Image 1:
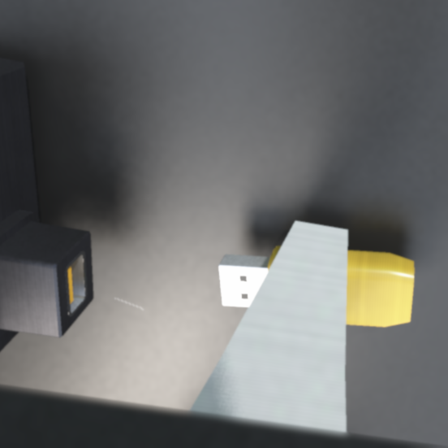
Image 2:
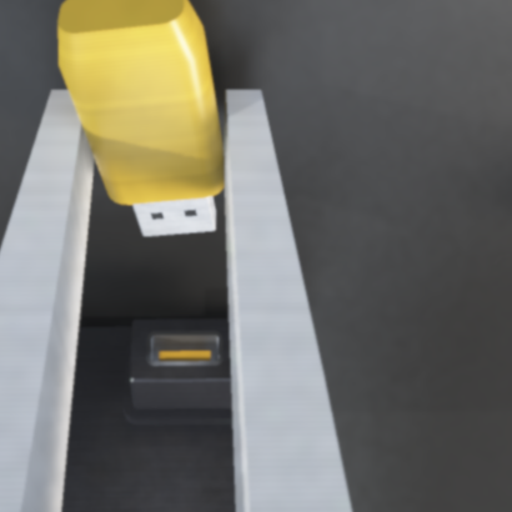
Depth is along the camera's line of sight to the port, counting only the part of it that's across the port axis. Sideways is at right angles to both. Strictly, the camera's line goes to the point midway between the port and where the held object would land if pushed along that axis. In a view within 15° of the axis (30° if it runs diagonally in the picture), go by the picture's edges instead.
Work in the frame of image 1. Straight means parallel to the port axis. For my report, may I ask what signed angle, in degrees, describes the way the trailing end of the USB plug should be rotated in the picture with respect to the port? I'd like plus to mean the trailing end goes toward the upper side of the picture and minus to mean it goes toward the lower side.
-5°

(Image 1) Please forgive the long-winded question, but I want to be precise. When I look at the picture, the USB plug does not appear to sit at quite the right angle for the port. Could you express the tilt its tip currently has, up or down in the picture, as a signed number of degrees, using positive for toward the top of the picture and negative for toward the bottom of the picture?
-5°

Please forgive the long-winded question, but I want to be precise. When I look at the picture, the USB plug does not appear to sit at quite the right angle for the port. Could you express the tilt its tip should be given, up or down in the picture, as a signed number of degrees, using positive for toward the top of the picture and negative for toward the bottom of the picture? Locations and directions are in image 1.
+5°

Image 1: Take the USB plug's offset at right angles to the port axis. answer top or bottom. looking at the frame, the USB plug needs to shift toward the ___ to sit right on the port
bottom

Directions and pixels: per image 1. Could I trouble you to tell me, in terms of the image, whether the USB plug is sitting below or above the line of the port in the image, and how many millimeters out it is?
Above, 6 mm

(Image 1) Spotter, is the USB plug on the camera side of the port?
No

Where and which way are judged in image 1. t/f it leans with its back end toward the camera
true

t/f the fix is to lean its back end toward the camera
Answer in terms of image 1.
false
